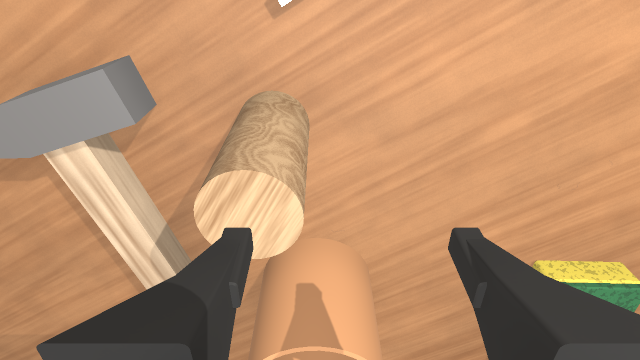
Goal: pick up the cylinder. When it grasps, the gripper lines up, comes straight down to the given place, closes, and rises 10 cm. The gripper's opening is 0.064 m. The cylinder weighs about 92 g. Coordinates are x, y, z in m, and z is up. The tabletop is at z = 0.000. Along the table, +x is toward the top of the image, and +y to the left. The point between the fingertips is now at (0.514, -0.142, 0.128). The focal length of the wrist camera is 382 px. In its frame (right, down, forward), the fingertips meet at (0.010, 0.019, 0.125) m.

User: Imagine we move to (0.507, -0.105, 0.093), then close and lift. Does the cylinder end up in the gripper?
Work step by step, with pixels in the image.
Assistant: Open fingertips: (175, 199) and (331, 199)
Their height above the table: 0.093 m
Way in: clear.
The fingers overlap it by 0.005 m from their tips.
Width at the pads: 0.043 m
Once gripped, the pads press on it about 5° from head-on.
Weight: about 92 g
Center of mass: (264, 161), 0.006 m horizontally from the middle of where it's gripped
The pads can hold that.
Answer: Yes
